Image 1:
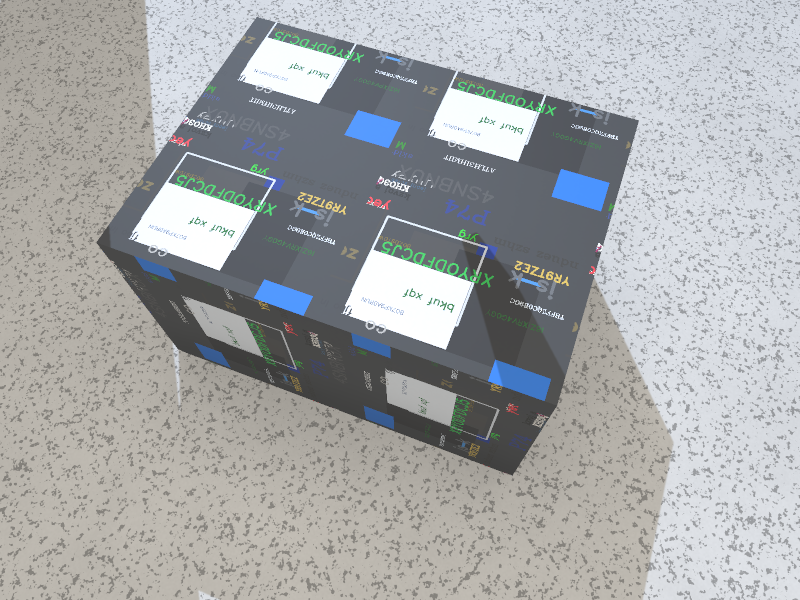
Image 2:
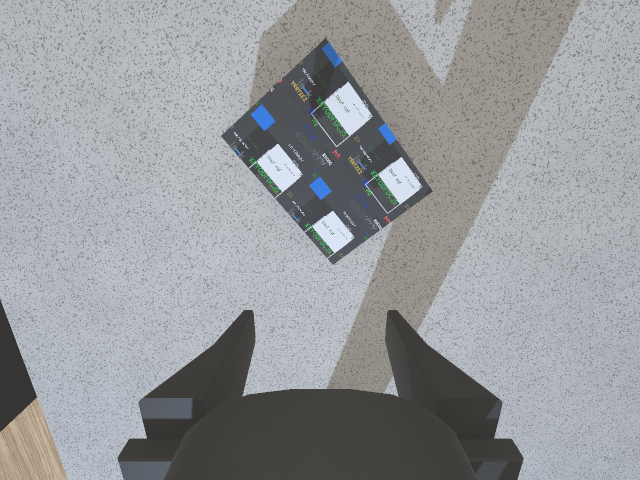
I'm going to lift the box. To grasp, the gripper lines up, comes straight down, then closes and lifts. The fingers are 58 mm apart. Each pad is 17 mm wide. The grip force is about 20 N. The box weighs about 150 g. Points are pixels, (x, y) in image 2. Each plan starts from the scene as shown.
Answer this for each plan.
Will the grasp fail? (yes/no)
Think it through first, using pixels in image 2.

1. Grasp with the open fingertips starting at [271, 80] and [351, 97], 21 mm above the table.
Way in: a finger hits the box at [360, 102].
Answer: yes

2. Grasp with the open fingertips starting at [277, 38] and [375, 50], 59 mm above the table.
Way in: clear.
The fingers overlap it by 5 mm from their tips.
They meet a corner or a slope.
That's too steep for friction to hold.
Answer: yes
